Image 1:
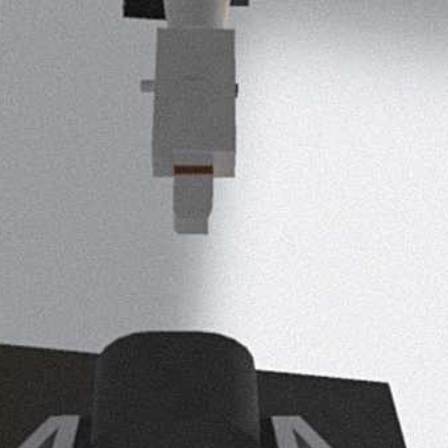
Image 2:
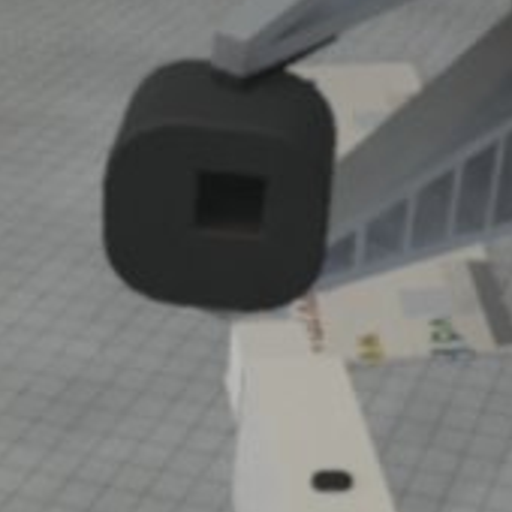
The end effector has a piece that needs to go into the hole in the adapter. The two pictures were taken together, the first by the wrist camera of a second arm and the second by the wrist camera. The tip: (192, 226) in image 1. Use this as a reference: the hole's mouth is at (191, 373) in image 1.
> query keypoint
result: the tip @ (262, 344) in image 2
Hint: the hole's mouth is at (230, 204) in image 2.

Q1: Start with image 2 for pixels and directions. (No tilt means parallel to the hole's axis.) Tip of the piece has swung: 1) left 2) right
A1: 1
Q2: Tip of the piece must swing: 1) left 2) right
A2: 2
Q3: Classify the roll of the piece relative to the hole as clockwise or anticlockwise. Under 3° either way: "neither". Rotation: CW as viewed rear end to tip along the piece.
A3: neither
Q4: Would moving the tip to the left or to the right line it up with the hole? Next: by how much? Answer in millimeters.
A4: 5.8 mm left
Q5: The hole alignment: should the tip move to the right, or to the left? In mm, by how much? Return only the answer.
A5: 5.8 mm left
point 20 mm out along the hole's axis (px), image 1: (190, 277)
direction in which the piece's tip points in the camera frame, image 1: [-0.01, 0.84, -0.54]
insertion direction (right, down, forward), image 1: [0.01, 0.69, -0.73]
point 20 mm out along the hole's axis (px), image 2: (207, 305)
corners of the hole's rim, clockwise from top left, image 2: (197, 171), (266, 178), (261, 237), (194, 230)
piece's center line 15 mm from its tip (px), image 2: (290, 443)
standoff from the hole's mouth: 26.0 mm
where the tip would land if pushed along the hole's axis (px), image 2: (284, 207)
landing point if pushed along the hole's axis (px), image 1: (193, 349)
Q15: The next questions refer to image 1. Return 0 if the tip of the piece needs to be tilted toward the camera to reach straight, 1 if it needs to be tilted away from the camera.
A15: 0
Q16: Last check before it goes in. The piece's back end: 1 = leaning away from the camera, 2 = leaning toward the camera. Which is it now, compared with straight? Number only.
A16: 2
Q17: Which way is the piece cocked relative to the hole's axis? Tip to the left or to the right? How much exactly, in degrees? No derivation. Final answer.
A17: 1° left
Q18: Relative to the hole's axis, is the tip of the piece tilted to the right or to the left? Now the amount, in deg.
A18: 1° left
